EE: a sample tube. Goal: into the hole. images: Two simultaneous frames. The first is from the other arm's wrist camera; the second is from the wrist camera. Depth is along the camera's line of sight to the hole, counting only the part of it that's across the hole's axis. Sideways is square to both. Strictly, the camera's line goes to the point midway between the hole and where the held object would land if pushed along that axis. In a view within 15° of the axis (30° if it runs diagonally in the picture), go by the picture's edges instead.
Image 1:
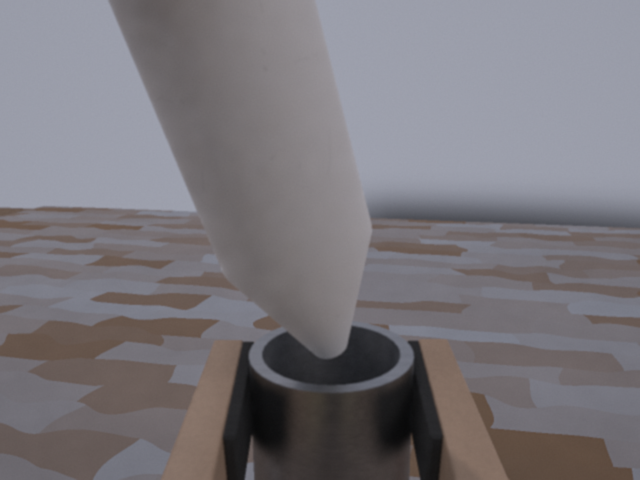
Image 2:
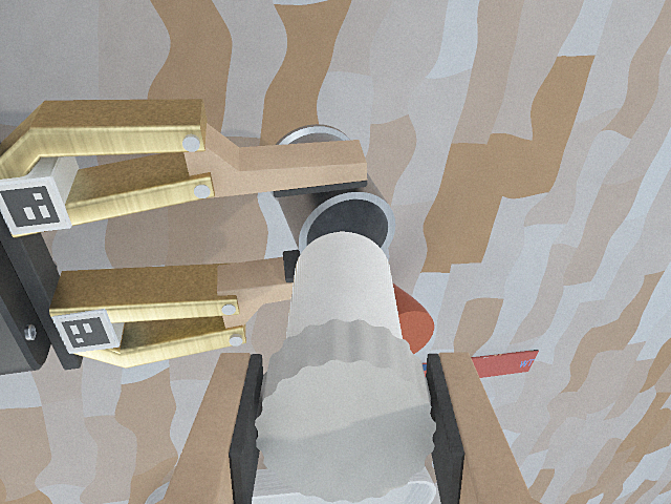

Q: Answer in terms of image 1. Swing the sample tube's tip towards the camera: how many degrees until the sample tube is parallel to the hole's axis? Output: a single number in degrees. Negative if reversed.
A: 16
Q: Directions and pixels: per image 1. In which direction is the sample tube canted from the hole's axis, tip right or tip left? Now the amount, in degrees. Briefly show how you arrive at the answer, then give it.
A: Tip at (330, 346)
50 mm back along its center line: (245, 92)
If it were straight, that would be at (329, 69)
The difference has a component of 77.9 px left
At about 6.42 px/mm, that's 77.9 / 6.42 = 12.1 mm
Its tail end leans asin(12.1 / 50) = 14° that way, so its tip points right
Answer: 14° right
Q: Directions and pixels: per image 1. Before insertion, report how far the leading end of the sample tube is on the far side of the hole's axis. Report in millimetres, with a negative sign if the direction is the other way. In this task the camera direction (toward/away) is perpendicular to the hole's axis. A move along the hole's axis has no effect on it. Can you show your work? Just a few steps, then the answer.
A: Image 1: tip at (330, 346), hole at (331, 351)
Image 2: tip at (341, 241), hole at (347, 235)
Let g be the gap along the axis, d the offset away from image 1's camera, and s the offset to the right in image 1
s ≈ -0.2 mm
In image 1 it looks 0.9 mm out along the axis: 0.9 g + 0.43 d = 0.9
In image 2 it looks -2.4 mm across the axis (right is positive): 0.94 d - 0.35 s = -2.4
Solving: g = 2.3 mm, d = -2.6 mm
Answer: -2.6
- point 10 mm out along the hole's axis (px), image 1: (330, 302)
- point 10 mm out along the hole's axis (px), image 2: (358, 255)
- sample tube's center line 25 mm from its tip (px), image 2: (342, 278)
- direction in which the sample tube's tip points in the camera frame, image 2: [0.00, -0.42, 0.91]
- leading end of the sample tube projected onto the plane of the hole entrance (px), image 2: (339, 237)
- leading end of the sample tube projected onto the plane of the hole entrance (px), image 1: (330, 357)
